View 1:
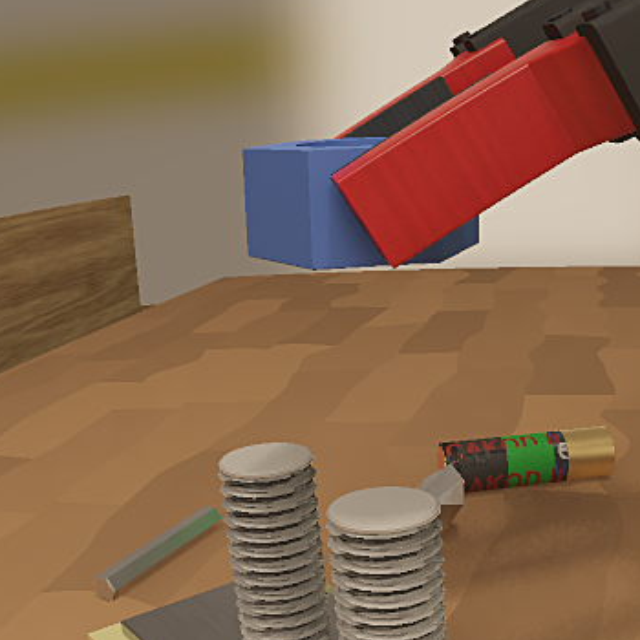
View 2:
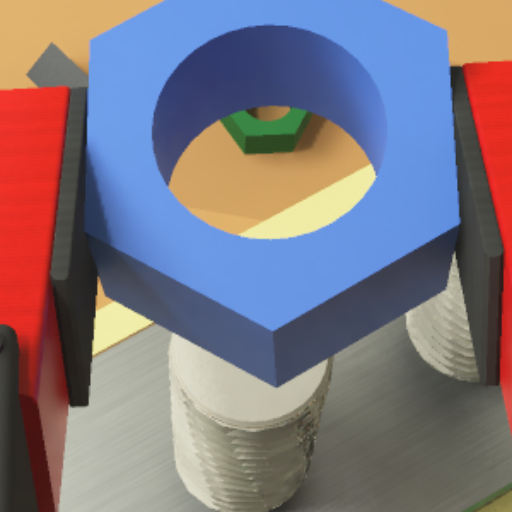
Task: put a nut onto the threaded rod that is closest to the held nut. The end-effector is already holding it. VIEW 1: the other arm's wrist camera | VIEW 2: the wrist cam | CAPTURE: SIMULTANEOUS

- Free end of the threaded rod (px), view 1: [382, 505]
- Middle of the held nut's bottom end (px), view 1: [365, 249]
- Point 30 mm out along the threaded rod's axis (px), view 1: [372, 360]
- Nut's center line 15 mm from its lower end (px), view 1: [362, 170]
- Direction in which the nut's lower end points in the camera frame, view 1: [0.01, 0.93, 0.36]
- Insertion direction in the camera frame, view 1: [0.04, 0.95, 0.31]
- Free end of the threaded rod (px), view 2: [252, 347]
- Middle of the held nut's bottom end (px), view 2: [273, 202]
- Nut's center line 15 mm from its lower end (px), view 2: [270, 149]
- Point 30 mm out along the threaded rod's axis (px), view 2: [259, 270]
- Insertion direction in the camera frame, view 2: [-0.01, 0.43, 0.90]
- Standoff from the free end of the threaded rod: 51.6 mm
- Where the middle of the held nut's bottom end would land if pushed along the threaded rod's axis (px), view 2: [258, 346]
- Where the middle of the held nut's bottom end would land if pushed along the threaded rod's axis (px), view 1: [381, 503]
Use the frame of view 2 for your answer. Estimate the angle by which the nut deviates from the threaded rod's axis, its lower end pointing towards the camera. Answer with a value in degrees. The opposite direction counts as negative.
-1
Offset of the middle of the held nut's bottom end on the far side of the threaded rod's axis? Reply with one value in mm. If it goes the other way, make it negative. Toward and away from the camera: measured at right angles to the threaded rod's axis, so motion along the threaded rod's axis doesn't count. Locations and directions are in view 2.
0.1
